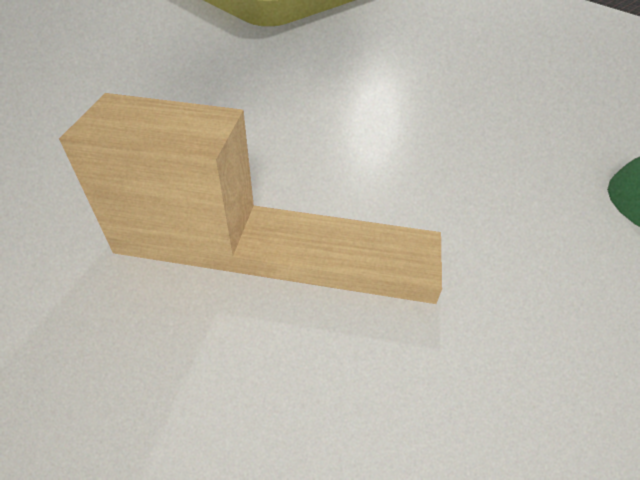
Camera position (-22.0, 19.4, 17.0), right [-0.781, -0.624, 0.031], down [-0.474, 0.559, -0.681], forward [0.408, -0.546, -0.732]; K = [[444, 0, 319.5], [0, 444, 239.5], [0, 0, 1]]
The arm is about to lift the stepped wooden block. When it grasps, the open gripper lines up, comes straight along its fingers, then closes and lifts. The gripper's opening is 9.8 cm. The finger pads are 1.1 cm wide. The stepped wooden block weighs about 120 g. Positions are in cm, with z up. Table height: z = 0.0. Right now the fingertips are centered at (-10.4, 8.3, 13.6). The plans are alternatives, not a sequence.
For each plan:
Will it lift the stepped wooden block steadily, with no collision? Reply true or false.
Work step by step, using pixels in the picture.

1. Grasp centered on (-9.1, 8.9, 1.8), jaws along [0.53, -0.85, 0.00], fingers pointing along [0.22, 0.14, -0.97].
Open fingertips: (211, 285) and (260, 149)
Their height above the table: 1.8 cm
Way in: clear.
The fingers overlap it by 3.8 cm from their tips.
Width at the pads: 3.5 cm
Once gripped, the pads press on it head-on.
Weight: about 120 g
Center of mass: (210, 201)
The pads can hold that.
Answer: true

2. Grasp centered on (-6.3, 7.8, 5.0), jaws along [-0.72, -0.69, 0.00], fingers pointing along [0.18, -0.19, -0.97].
Open fingertips: (103, 123) and (309, 119)
Their height above the table: 5.0 cm
Way in: clear.
The fingers overlap it by 2.0 cm from their tips.
They meet a corner or a slope.
That's too steep for friction to hold.
Answer: false

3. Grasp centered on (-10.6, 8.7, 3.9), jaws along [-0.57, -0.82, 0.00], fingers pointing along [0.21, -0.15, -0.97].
Open fingertips: (149, 203) and (364, 167)
Their height above the table: 3.9 cm
Way in: a finger hits the stepped wooden block at (136, 167).
Answer: false

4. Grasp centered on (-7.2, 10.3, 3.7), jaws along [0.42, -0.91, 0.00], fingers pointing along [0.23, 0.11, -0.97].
Open fingertips: (130, 250) and (225, 119)
Their height above the table: 3.7 cm
Way in: clear.
The fingers overlap it by 3.3 cm from their tips.
Width at the pads: 3.6 cm
Once gripped, the pads press on it head-on.
Weight: about 120 g
Center of mass: (210, 201)
The pads can hold that.
Answer: true

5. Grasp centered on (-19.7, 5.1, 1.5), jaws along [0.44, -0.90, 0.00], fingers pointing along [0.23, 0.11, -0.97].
Open fingertips: (467, 371) and (467, 201)
Their height above the table: 1.5 cm
Way in: clear.
Between the pads: nothing. They close 10.5 cm to the side of it.
Answer: false

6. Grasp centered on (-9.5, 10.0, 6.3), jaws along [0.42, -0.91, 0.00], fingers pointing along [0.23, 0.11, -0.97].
Open fingertips: (157, 226) and (256, 86)
Their height above the table: 6.3 cm
Way in: clear.
The fingers overlap it by 0.6 cm from their tips.
Width at the pads: 3.6 cm
Once gripped, the pads press on it head-on.
Weight: about 120 g
Center of mass: (210, 201)
The pads can hold that.
Answer: true

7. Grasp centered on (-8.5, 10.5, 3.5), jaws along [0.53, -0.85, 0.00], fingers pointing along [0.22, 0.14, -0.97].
Open fingertips: (163, 275) and (229, 131)
Their height above the table: 3.5 cm
Way in: clear.
The fingers overlap it by 3.5 cm from their tips.
Width at the pads: 3.6 cm
Once gripped, the pads press on it head-on.
Weight: about 120 g
Center of mass: (210, 201)
The pads can hold that.
Answer: true

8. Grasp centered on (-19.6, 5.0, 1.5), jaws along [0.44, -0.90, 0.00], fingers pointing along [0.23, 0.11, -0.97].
Open fingertips: (468, 366) and (467, 199)
Their height above the table: 1.5 cm
Way in: clear.
Between the pads: nothing. They close 10.5 cm to the side of it.
Answer: false
